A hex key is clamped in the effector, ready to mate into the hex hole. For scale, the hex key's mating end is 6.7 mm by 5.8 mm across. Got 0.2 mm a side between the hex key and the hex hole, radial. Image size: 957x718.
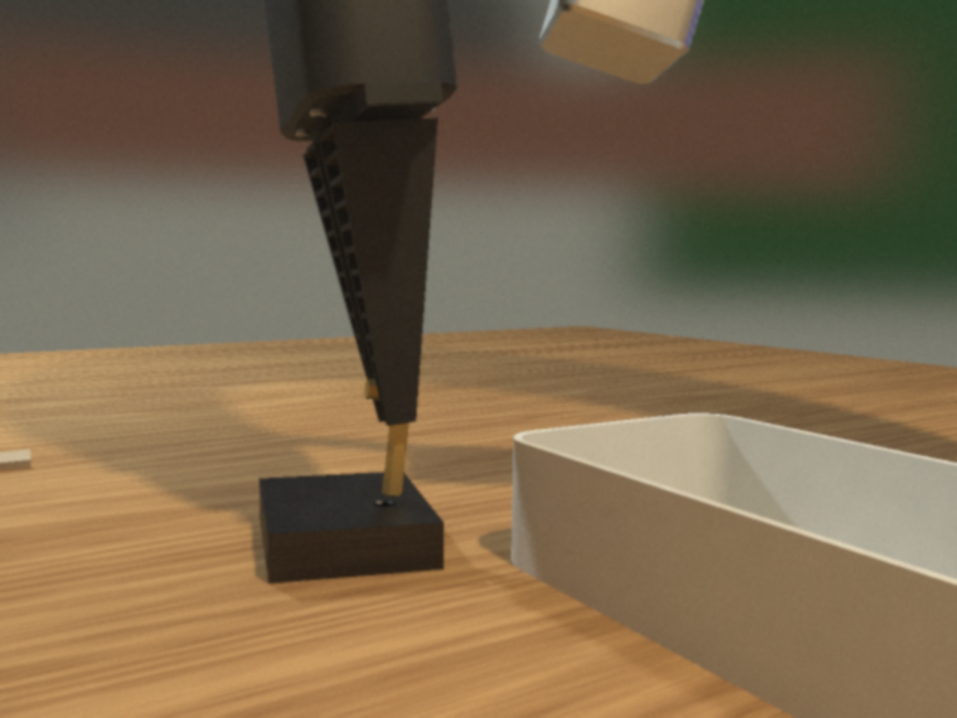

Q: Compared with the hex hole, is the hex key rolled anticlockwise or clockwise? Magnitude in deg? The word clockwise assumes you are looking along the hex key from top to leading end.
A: Can't tell exactly from this view: probably between 12° clockwise and 23° anticlockwise. A closer look or another angle would help.
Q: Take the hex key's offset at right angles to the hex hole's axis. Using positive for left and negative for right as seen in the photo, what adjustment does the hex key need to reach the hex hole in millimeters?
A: +2.5 mm
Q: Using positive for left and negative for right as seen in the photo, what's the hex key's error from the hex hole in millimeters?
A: -2.5 mm
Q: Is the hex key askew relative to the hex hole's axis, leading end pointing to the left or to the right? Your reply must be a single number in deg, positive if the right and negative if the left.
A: -6
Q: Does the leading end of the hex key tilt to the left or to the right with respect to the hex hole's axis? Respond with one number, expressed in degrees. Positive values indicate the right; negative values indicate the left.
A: -6
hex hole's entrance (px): (384, 503)
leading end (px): (391, 494)
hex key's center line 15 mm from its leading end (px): (396, 450)
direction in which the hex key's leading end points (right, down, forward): [-0.11, 0.99, 0.11]
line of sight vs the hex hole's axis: 75°
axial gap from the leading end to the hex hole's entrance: 2.4 mm
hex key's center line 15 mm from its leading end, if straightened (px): (391, 449)
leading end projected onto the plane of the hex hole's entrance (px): (391, 501)
